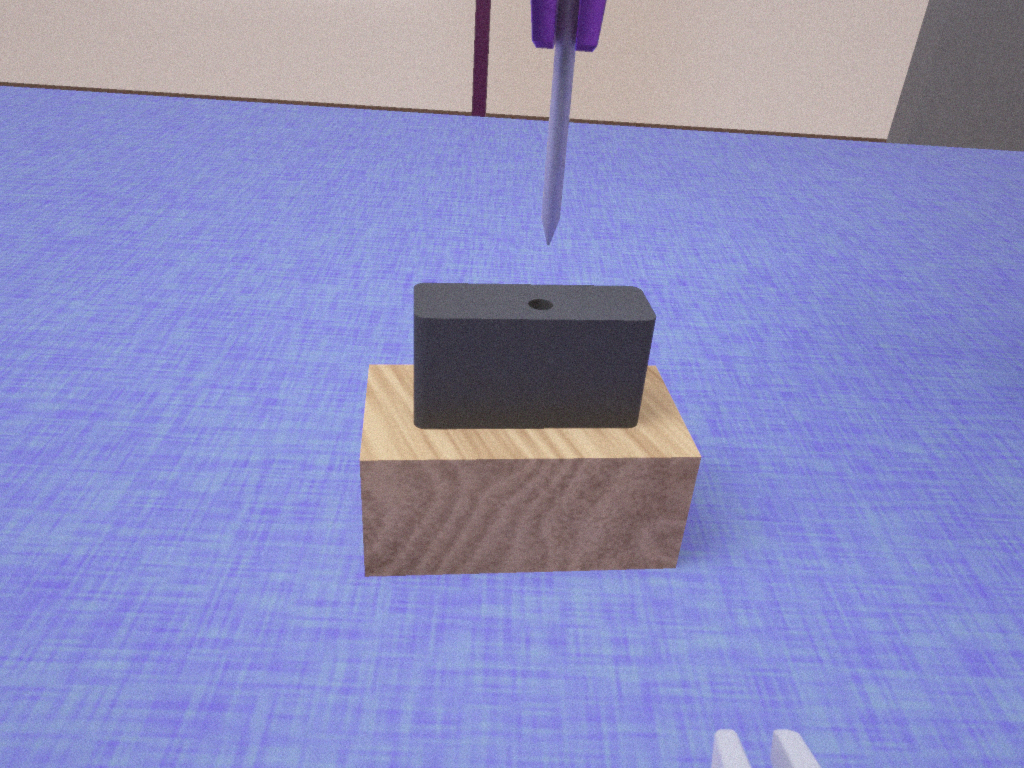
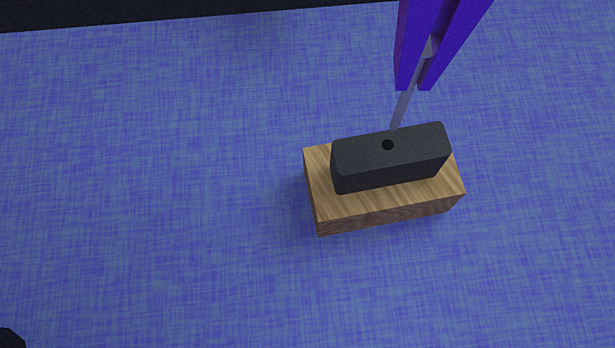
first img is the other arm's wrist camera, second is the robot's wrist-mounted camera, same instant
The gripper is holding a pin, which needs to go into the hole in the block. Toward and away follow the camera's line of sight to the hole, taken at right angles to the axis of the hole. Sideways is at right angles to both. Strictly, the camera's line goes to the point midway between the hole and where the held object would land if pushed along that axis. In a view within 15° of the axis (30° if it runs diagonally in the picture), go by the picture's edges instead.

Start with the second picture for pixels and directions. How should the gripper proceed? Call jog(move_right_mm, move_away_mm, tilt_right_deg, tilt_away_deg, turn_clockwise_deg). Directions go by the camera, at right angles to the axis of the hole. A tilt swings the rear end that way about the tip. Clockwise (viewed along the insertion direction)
jog(0.3, 0.6, 0, 0, 0)
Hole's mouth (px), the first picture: [540, 304]
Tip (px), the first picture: [548, 244]
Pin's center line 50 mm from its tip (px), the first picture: [566, 30]
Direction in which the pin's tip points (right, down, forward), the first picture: [-0.06, 0.85, 0.52]
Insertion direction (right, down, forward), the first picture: [-0.06, 0.85, 0.52]
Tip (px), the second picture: [391, 132]
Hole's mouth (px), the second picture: [387, 144]
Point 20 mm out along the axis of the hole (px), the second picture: [393, 128]
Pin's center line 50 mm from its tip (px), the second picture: [412, 77]
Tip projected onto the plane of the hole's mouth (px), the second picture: [386, 145]
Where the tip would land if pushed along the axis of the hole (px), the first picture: [542, 303]

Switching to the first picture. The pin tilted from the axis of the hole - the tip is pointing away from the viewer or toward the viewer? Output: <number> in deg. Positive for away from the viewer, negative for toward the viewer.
0

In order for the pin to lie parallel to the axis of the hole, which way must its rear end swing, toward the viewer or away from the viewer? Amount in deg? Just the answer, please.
0°
